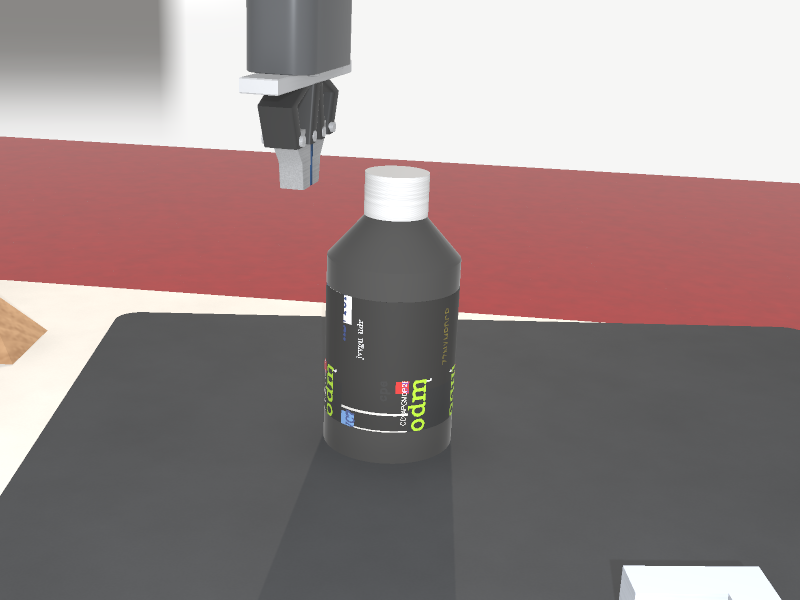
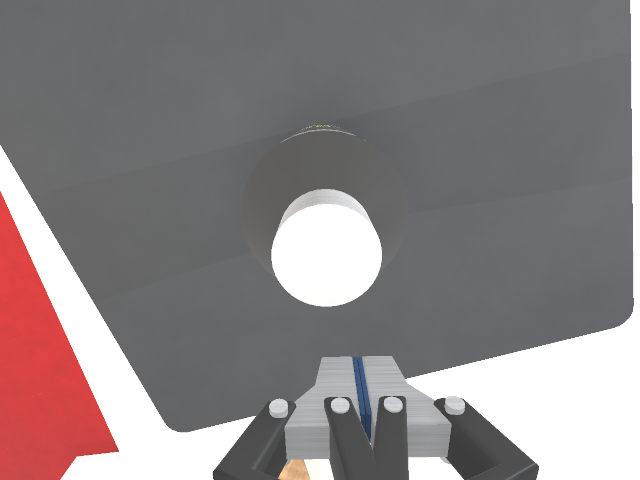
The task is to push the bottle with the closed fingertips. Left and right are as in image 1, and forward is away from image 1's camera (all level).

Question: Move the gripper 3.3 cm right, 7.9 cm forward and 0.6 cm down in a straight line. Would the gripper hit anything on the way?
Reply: No.
